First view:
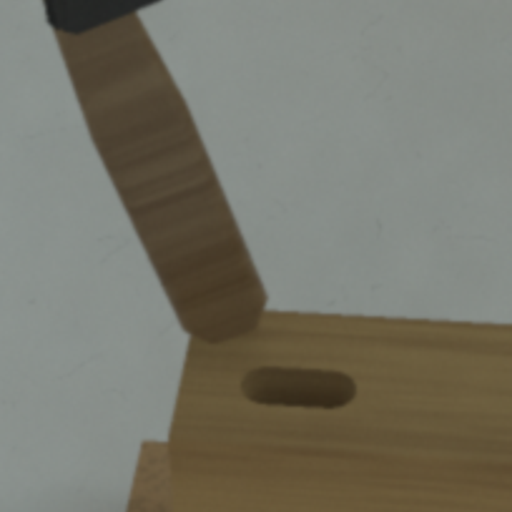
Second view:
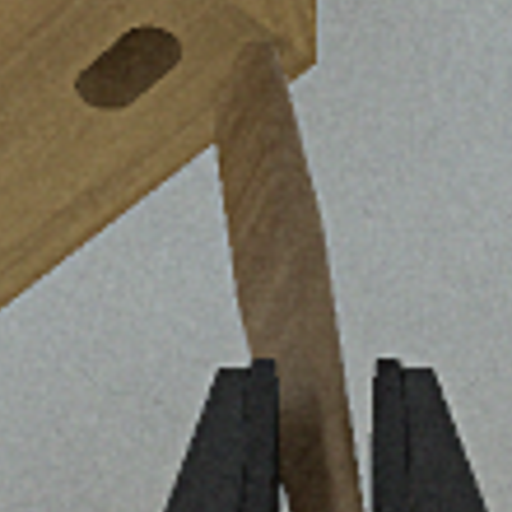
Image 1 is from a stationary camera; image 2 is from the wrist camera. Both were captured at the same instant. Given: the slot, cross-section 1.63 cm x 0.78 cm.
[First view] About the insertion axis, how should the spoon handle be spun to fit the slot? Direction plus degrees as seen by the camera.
CW 17°
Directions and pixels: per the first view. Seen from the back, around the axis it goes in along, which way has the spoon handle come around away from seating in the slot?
Counterclockwise
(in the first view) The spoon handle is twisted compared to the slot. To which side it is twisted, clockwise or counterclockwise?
Counterclockwise
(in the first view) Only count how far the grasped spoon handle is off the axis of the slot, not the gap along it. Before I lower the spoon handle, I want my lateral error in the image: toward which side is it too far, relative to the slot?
The left.
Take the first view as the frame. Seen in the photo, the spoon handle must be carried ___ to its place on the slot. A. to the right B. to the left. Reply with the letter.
A
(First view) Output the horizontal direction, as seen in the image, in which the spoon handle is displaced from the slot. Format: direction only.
left
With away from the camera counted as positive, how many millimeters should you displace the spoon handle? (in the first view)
-10.8 mm
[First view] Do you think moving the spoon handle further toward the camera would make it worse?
No
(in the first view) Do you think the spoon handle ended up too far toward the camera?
No
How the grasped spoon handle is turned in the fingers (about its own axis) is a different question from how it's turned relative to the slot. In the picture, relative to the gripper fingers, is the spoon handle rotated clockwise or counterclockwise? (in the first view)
It's rotated clockwise.
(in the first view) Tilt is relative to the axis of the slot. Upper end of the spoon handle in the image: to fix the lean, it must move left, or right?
right
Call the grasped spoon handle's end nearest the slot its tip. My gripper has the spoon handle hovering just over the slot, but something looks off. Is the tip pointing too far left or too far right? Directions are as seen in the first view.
Too far right.
